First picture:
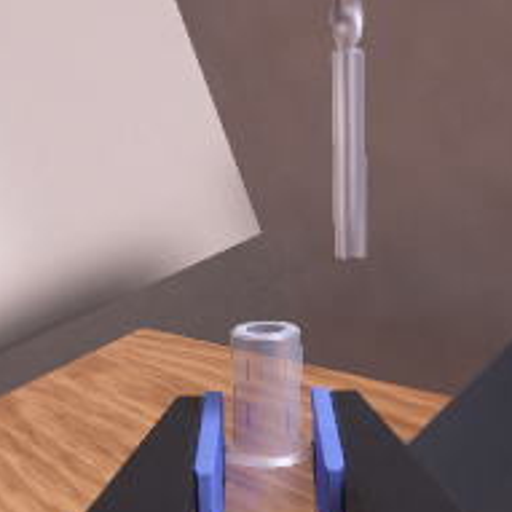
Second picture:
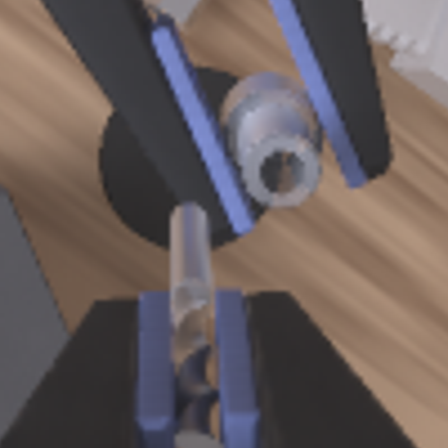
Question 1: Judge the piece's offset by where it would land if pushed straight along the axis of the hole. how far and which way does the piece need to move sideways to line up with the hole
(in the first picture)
10 mm left
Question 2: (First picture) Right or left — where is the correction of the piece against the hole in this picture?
Left
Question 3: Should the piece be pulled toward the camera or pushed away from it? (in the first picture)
pushed
